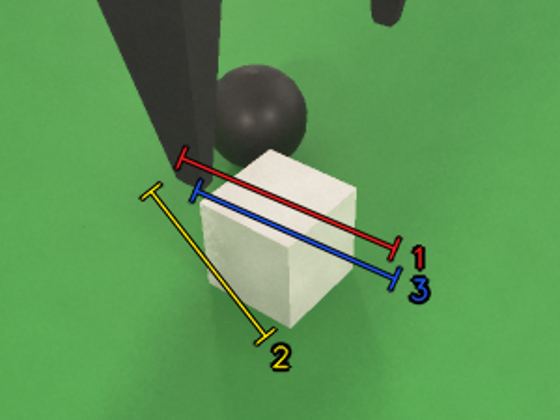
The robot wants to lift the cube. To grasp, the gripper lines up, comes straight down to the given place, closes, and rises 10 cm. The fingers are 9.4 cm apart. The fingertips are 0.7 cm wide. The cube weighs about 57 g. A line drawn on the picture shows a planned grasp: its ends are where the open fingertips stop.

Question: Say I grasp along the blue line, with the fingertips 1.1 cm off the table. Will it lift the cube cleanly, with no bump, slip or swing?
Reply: Yes
